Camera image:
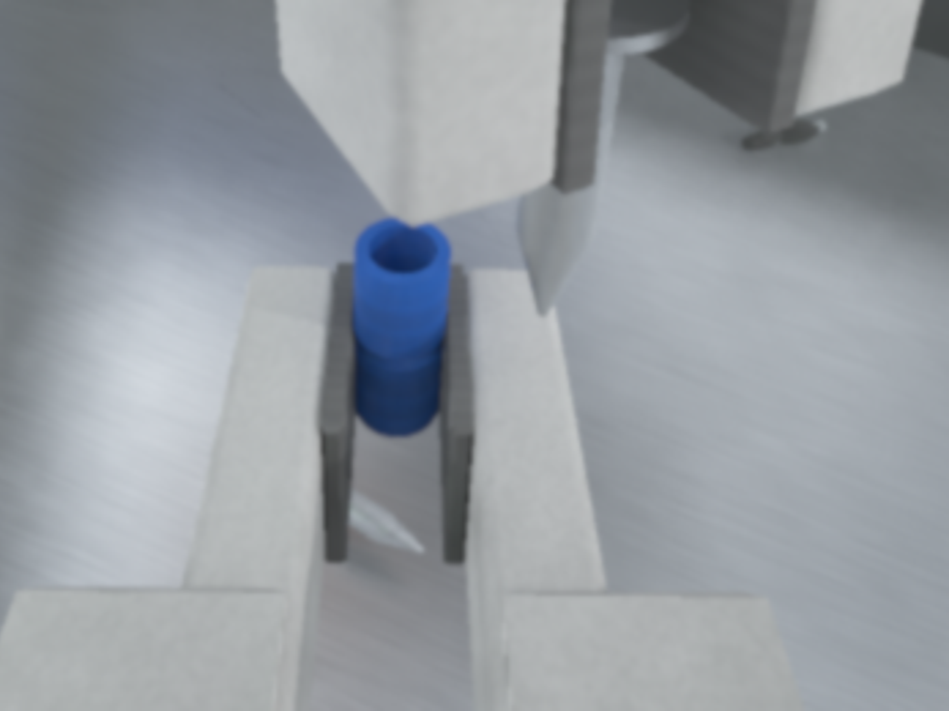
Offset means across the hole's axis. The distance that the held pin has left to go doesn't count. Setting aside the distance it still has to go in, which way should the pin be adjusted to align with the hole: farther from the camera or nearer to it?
Farther
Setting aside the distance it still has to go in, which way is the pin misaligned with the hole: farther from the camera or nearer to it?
Nearer
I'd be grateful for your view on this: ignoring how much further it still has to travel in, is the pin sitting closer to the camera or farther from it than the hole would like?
closer
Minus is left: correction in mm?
-12.3 mm
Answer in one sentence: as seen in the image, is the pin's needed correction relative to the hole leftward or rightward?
Its needed correction is leftward.
